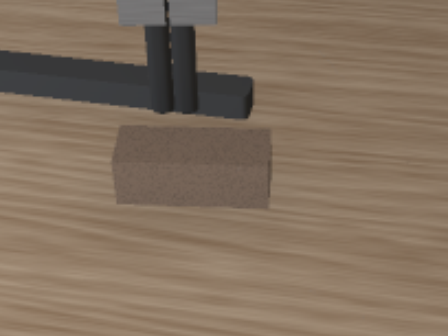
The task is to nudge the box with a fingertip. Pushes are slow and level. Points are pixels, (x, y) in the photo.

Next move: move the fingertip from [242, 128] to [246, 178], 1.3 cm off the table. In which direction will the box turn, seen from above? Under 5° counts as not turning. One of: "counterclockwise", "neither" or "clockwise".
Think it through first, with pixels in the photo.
In the photo, it goes mostly down.
The center of mass is at [193, 166].
The push's line passes right of the center of mass.
Pushing down, right of the center of mass, turns it clockwise.
Answer: clockwise
